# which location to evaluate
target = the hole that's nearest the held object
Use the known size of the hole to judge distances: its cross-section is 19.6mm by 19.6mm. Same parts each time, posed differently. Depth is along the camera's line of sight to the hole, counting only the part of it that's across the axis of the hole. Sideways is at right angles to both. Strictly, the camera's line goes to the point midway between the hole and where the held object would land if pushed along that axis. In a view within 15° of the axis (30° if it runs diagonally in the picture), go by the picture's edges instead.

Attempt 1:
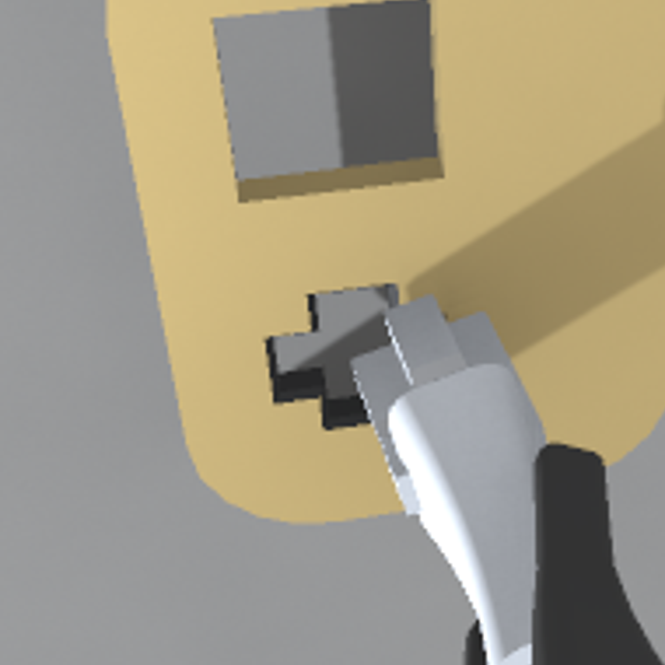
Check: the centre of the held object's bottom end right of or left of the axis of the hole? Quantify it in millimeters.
Right, 7.6 mm
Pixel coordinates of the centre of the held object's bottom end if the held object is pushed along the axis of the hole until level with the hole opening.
x=421, y=346
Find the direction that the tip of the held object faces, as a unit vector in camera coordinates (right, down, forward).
[-0.34, -0.55, 0.76]
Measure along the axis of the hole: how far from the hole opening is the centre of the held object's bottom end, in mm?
1.2 mm

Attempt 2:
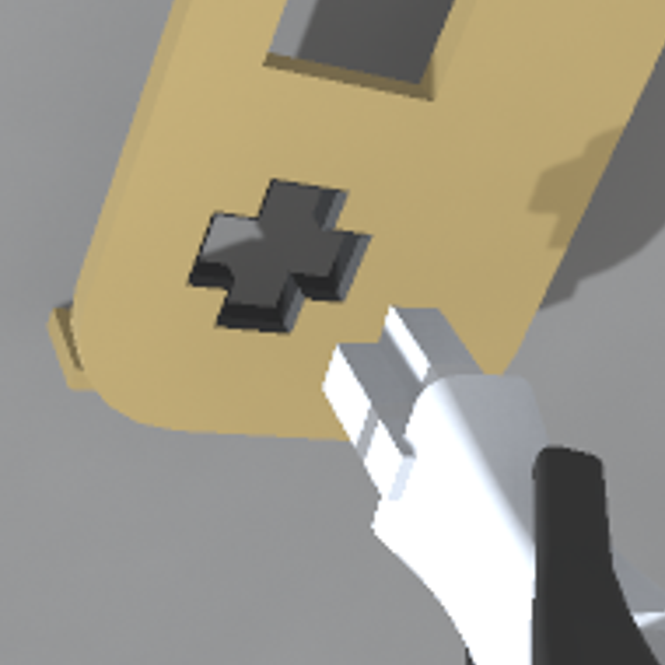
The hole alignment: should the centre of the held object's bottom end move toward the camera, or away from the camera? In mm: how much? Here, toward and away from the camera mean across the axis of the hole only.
Toward, 9.0 mm
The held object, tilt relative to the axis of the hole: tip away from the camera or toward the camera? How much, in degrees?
0°
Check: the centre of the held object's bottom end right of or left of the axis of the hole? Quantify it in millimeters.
Right, 5.0 mm
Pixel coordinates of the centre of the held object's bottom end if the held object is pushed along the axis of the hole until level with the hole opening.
x=344, y=286
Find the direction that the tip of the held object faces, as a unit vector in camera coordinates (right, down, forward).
[-0.44, -0.53, 0.72]
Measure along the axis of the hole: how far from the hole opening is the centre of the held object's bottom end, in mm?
16.9 mm

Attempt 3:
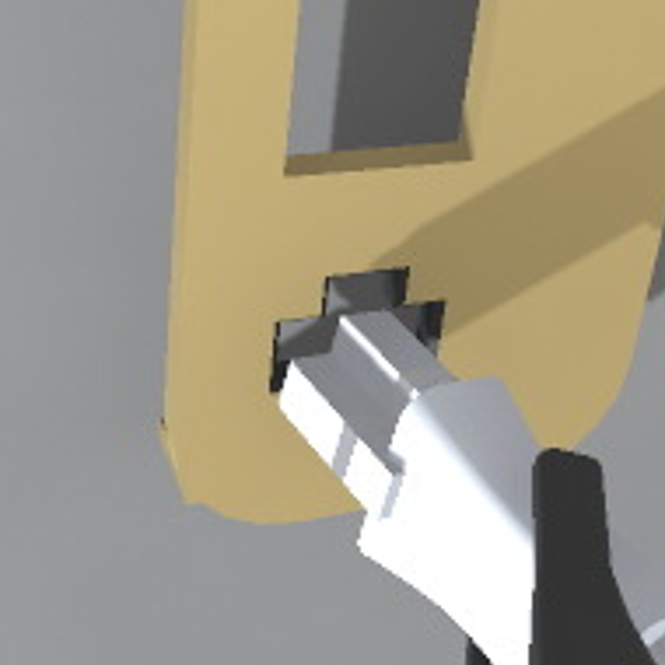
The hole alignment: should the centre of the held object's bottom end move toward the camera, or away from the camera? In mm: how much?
Away, 2.2 mm
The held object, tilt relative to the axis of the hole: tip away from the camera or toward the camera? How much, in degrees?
Toward, 8°
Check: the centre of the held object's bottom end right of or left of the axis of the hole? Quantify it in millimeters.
Left, 2.9 mm
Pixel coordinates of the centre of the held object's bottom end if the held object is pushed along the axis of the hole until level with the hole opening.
x=330, y=346
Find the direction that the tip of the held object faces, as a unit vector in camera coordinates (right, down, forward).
[-0.61, -0.53, 0.59]
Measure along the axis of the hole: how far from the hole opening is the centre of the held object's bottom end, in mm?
4.8 mm

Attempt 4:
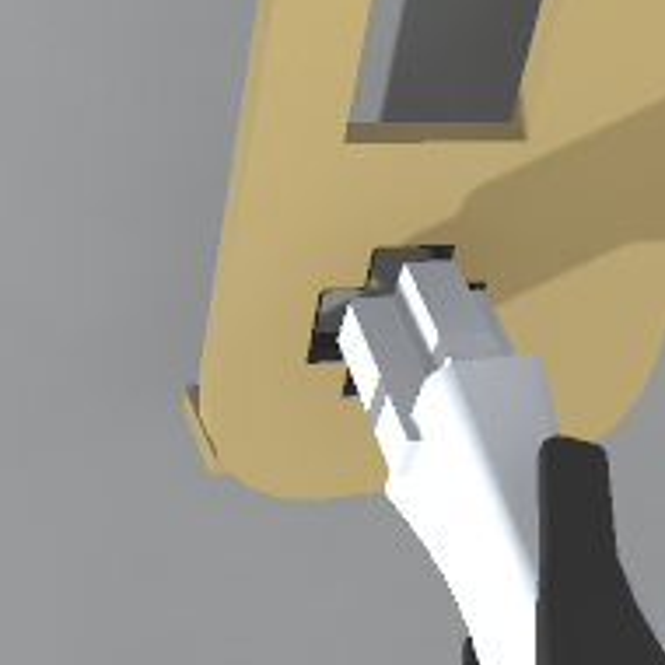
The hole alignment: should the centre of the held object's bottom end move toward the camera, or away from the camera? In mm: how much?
Away, 3.6 mm
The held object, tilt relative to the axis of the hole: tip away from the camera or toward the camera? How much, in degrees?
Toward, 9°
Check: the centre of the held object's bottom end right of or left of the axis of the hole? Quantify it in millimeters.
Right, 1.9 mm
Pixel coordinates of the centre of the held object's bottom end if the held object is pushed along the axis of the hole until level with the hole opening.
x=399, y=294
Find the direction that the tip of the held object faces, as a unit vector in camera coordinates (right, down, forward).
[-0.38, -0.69, 0.62]
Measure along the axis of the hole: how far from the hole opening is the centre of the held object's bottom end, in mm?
3.6 mm

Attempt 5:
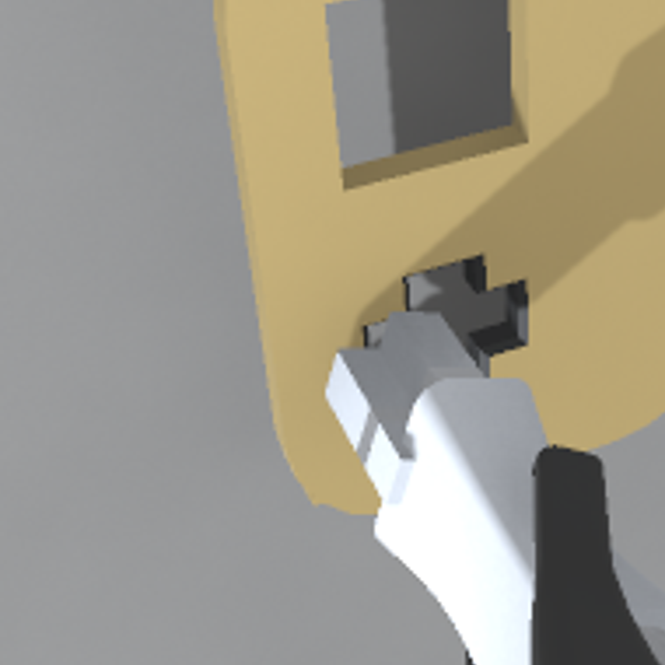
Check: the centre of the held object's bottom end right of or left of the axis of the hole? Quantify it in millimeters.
Left, 7.6 mm
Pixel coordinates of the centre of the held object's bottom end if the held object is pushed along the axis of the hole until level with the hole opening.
x=388, y=359
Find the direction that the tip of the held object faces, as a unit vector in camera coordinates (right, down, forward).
[-0.43, -0.52, 0.74]
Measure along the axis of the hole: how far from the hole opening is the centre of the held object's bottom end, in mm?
2.0 mm

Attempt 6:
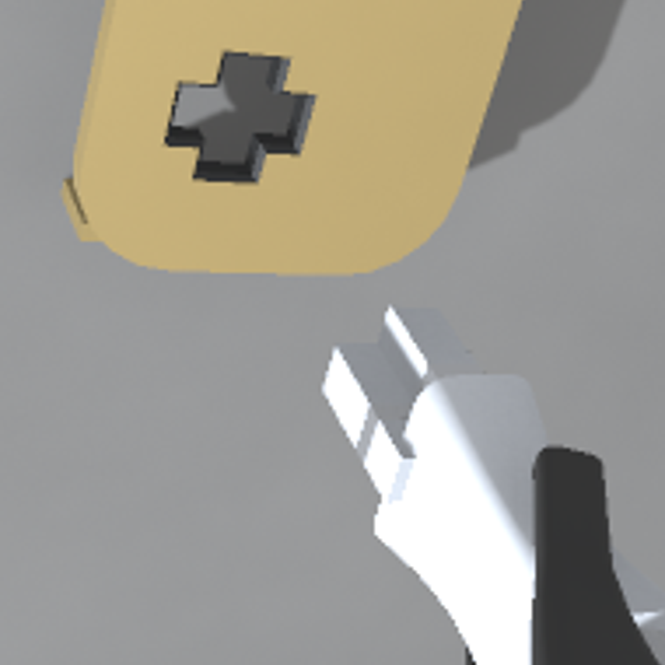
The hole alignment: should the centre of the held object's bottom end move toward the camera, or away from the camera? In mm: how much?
0.0 mm
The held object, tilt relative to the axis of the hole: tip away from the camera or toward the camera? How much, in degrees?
0°
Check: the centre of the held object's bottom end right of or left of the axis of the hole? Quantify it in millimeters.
0.0 mm
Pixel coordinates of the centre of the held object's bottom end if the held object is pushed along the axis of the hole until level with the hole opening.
x=241, y=119
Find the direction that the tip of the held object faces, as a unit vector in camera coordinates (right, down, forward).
[-0.44, -0.53, 0.72]
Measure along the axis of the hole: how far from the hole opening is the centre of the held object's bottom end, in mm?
61.9 mm

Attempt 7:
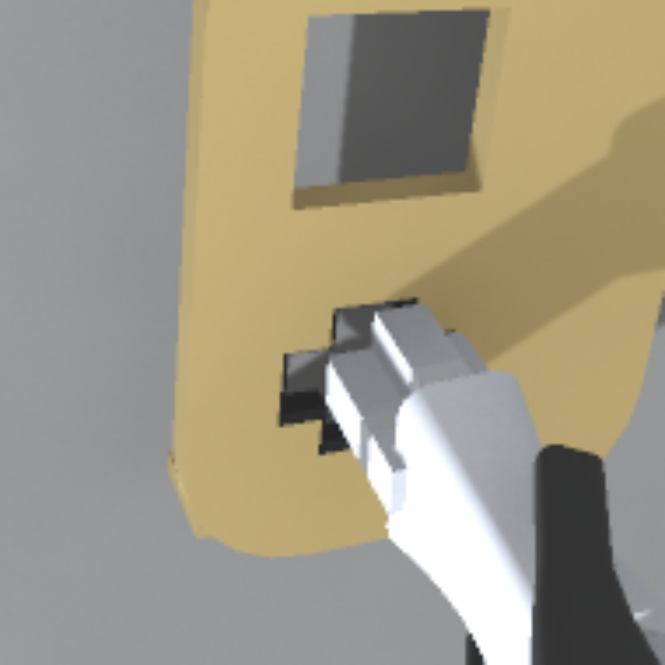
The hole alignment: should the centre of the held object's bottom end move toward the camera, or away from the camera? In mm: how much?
0.0 mm
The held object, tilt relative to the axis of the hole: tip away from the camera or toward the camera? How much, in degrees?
Toward, 1°
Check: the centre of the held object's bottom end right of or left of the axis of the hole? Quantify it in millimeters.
Right, 3.5 mm
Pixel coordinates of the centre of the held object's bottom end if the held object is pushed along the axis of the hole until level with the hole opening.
x=392, y=362
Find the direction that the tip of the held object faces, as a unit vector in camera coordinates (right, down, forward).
[-0.44, -0.53, 0.72]
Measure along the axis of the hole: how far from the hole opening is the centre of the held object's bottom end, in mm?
0.3 mm

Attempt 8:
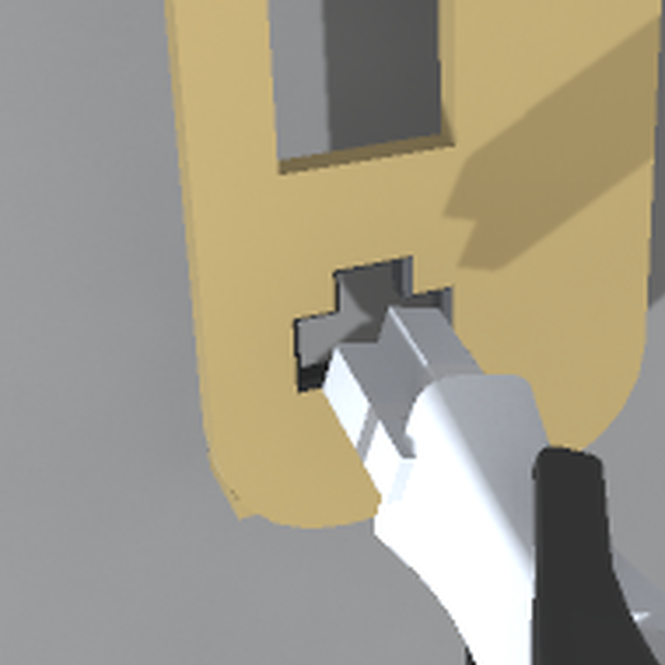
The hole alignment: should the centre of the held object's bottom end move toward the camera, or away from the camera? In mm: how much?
Away, 4.0 mm
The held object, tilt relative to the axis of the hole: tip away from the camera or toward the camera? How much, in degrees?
Toward, 8°
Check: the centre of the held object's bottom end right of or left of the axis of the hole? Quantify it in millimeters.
Left, 0.3 mm
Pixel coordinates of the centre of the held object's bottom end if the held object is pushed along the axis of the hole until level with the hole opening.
x=357, y=320
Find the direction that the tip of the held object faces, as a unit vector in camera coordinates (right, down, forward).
[-0.44, -0.53, 0.72]
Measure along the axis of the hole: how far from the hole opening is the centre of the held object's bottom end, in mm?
12.1 mm
